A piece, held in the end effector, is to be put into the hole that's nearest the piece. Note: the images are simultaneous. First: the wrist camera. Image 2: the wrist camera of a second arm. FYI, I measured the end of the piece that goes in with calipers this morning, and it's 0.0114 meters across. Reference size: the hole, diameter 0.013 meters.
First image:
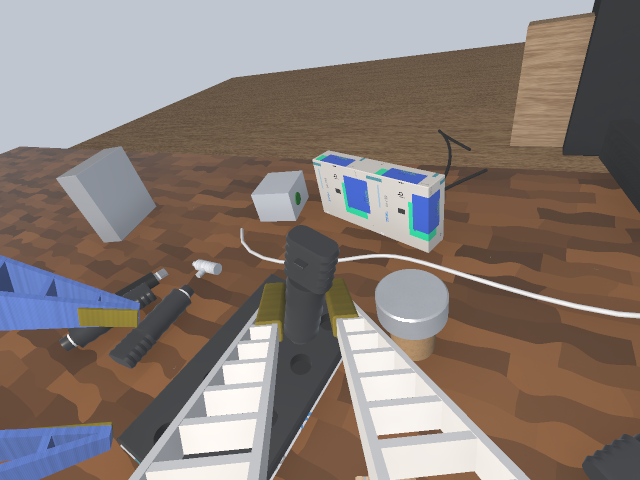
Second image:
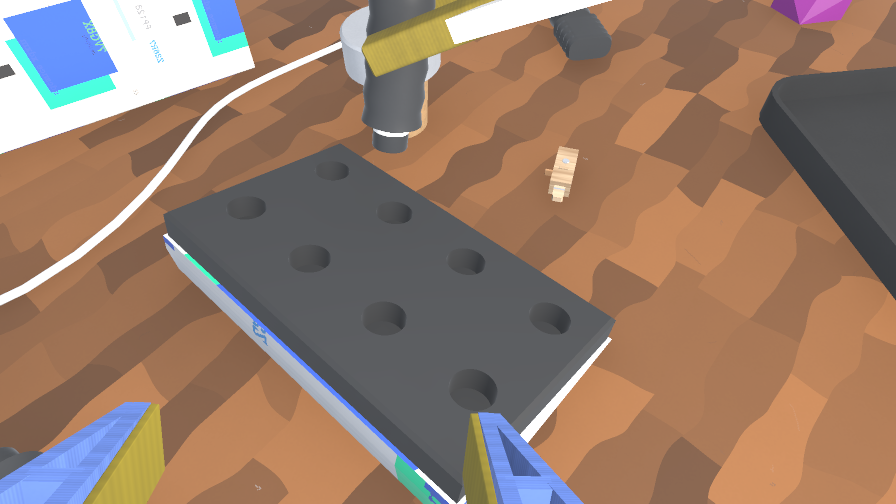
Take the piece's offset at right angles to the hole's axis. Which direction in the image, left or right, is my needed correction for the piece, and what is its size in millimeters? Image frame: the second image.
Right, 3.5 mm
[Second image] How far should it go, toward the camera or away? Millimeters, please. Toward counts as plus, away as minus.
+1.2 mm
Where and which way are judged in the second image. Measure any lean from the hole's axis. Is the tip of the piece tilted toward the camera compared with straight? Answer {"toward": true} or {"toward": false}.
{"toward": true}
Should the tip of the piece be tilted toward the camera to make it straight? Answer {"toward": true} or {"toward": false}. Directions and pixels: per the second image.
{"toward": false}
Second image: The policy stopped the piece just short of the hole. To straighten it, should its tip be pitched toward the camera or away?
Its tip should be pitched away from the camera.
